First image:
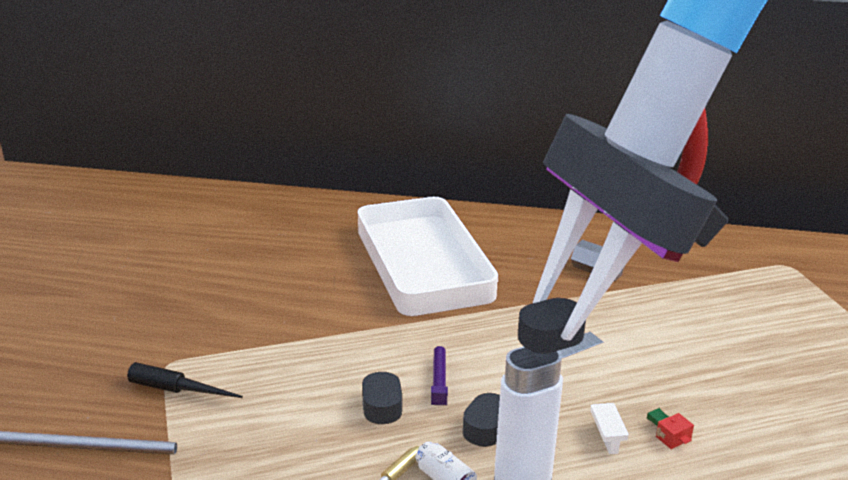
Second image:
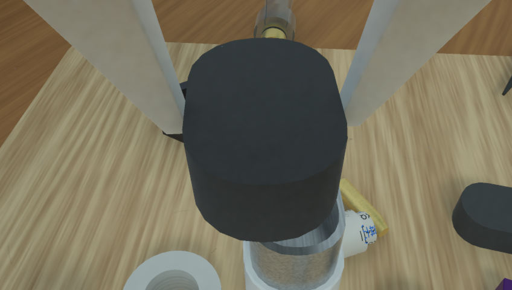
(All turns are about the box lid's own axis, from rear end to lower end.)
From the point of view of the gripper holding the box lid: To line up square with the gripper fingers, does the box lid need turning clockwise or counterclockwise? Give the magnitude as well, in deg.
0 degrees
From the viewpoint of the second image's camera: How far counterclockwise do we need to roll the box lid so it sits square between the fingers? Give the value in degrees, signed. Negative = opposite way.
0
